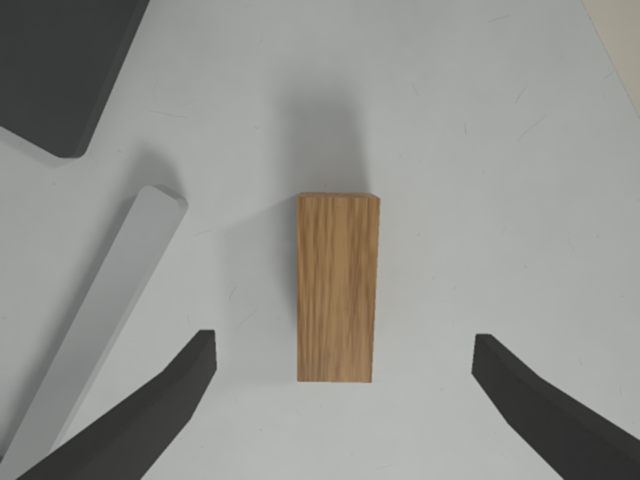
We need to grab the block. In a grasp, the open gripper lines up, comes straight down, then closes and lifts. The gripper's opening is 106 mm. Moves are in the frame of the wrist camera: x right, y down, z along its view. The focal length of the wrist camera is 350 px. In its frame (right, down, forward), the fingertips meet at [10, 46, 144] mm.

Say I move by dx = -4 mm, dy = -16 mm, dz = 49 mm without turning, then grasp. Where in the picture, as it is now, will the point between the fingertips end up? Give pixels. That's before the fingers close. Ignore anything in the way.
[331, 294]

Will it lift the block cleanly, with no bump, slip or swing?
Yes.

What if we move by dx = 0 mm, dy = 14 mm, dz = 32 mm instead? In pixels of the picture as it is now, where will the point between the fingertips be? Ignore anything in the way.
[339, 360]

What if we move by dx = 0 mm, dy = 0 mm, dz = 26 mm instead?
[339, 335]
